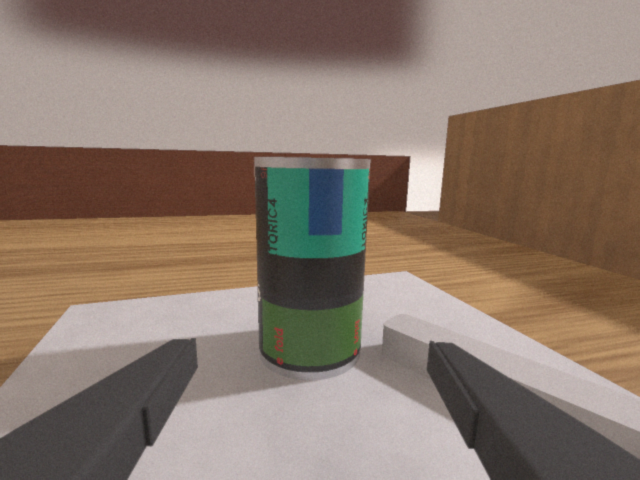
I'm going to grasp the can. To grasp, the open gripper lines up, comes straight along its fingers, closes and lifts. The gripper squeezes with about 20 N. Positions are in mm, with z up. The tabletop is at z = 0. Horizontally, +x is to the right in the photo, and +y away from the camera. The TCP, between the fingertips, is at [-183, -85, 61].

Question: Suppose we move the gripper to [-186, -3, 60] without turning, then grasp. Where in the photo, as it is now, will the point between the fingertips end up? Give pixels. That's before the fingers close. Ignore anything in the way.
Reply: [309, 273]

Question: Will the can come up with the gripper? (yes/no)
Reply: no
